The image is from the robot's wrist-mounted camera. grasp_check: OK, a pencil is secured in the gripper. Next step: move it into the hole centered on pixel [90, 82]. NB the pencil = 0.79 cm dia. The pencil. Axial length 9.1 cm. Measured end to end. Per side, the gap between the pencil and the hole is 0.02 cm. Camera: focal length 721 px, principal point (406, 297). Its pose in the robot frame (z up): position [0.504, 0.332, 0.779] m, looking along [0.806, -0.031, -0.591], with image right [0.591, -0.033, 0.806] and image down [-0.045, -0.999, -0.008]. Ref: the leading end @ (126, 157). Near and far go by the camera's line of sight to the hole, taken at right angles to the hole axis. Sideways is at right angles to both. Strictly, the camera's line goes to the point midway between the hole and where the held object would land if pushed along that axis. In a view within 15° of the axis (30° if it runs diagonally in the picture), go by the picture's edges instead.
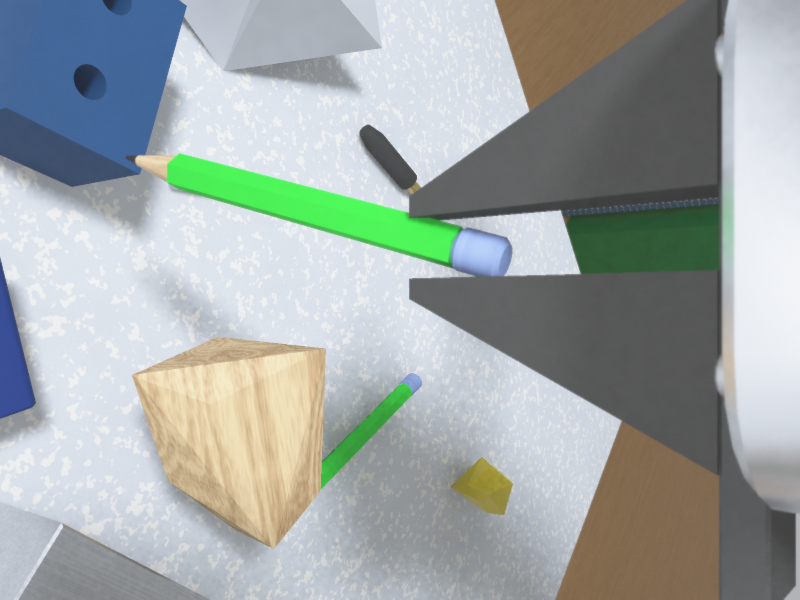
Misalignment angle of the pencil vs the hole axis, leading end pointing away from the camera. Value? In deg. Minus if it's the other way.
-3
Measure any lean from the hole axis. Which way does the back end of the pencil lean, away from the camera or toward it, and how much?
Away from the camera, 3 degrees.
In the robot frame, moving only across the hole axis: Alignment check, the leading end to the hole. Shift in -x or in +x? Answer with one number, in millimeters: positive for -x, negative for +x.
-2
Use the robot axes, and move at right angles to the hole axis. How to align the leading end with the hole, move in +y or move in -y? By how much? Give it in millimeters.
+y, 20 mm
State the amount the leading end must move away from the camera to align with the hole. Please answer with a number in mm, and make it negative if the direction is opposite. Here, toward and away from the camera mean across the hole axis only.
10
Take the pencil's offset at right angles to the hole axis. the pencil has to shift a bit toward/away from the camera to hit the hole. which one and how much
away, 10 mm
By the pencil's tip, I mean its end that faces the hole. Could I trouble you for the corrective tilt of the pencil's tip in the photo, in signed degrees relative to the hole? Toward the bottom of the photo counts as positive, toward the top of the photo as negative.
+19°
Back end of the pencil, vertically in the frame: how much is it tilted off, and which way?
19°, down
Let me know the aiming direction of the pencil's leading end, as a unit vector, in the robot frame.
[-0.17, 0.29, -0.94]
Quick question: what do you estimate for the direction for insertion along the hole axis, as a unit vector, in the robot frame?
[0.00, 0.00, -1.00]
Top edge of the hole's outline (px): (83, 64)
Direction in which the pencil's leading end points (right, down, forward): [-0.87, -0.27, 0.41]
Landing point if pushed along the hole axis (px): (85, 166)
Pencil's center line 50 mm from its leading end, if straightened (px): (286, 123)
